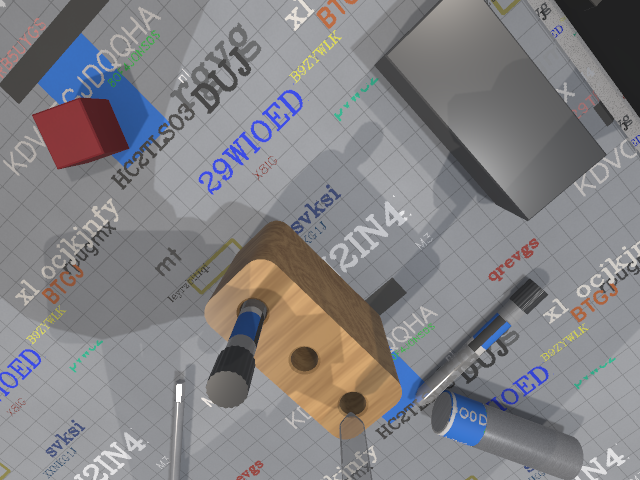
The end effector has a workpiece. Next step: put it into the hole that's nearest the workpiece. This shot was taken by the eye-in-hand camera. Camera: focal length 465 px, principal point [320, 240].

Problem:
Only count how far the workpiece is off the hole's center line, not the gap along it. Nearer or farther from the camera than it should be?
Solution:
nearer
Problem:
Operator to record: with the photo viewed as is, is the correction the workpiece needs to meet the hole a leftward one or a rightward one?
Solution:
Rightward
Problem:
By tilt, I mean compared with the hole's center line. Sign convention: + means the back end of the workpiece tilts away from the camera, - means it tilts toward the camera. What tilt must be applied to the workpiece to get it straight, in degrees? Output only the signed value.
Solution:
+4
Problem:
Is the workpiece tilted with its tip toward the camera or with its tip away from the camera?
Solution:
It's tilted 4° with its tip away from the camera.
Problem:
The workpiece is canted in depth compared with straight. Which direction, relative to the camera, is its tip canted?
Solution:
Away from the camera
